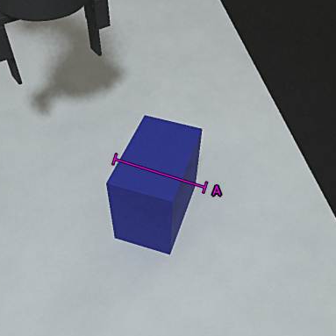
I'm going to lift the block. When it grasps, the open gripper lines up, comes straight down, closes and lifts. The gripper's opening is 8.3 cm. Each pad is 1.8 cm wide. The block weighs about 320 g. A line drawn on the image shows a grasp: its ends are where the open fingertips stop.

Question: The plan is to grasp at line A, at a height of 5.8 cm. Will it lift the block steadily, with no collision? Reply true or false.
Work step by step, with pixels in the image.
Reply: Open fingertips: [114, 159] and [205, 187]
Way in: clear.
The fingers overlap it by 2.0 cm from their tips.
Width at the pads: 5.3 cm
Once gripped, the pads press on it head-on.
Weight: about 320 g
Center of mass: [157, 184], 0.2 cm horizontally from the middle of where it's gripped
The pads can hold that.
Answer: true
